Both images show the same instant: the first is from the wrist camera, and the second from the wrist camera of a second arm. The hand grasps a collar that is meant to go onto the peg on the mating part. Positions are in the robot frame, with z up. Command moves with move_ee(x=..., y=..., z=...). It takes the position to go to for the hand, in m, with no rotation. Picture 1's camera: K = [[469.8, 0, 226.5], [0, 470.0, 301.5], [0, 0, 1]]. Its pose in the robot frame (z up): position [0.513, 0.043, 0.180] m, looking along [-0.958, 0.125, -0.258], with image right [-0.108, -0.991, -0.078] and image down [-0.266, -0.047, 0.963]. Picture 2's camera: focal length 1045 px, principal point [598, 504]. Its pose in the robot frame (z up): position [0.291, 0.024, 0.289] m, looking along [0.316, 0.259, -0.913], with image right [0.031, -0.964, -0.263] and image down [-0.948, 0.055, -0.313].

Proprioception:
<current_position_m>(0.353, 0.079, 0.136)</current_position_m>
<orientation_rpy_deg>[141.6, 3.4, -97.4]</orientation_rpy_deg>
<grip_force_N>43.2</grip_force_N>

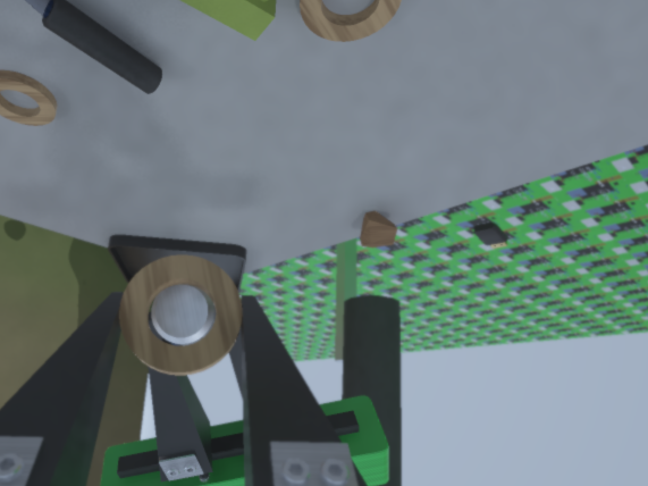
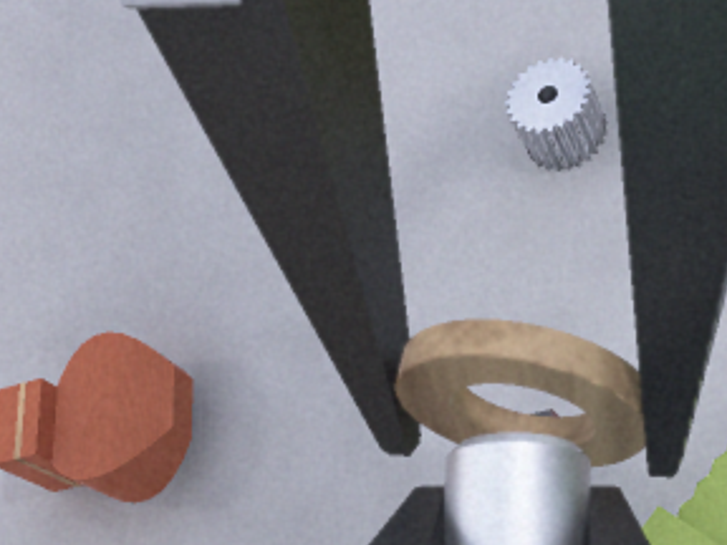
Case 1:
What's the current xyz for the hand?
(0.353, 0.079, 0.136)

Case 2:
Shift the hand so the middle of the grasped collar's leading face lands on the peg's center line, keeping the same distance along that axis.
move_ee(x=0.353, y=0.080, z=0.134)

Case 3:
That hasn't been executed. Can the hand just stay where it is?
move_ee(x=0.353, y=0.079, z=0.136)
